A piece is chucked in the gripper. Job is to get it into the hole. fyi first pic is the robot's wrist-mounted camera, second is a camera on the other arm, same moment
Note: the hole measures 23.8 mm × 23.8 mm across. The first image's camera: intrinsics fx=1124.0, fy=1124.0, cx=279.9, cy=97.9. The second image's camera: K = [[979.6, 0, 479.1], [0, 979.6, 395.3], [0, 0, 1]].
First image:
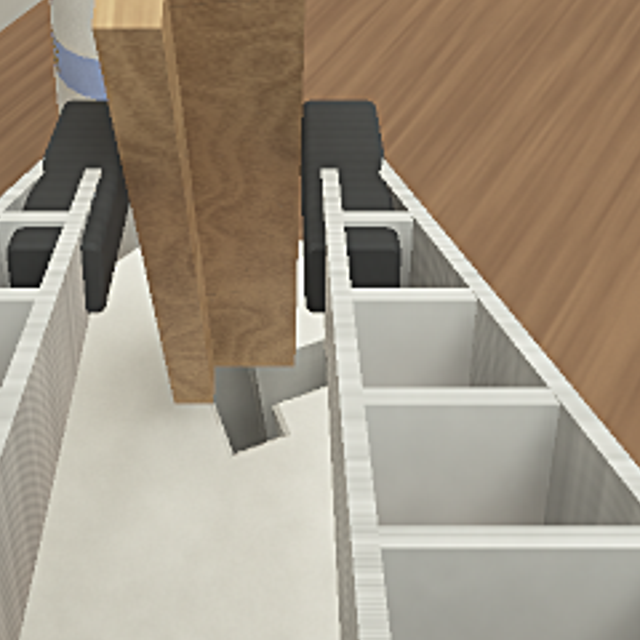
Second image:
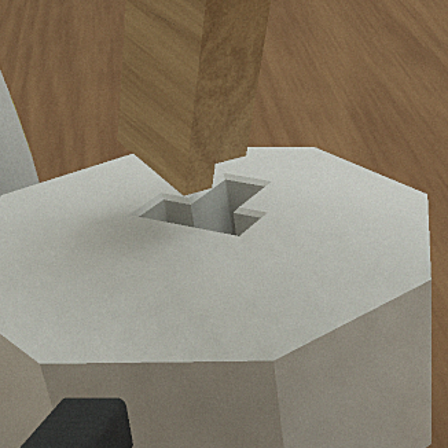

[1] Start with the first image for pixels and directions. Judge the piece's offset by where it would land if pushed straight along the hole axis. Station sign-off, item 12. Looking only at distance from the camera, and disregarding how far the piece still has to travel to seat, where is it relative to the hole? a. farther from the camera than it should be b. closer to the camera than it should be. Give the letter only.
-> b
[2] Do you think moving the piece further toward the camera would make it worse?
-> Yes
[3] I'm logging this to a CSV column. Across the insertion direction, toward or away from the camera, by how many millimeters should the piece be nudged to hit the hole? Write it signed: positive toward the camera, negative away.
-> -1.2
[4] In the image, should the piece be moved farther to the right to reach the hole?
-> Yes
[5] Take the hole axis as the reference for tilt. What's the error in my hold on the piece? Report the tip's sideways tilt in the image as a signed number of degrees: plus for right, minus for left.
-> -3°
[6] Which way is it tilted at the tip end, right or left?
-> left
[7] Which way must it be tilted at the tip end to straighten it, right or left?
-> right
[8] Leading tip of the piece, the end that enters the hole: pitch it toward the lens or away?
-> Toward the lens
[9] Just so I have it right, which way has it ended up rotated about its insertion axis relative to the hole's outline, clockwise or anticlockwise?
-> Clockwise
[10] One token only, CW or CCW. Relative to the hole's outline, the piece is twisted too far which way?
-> CW
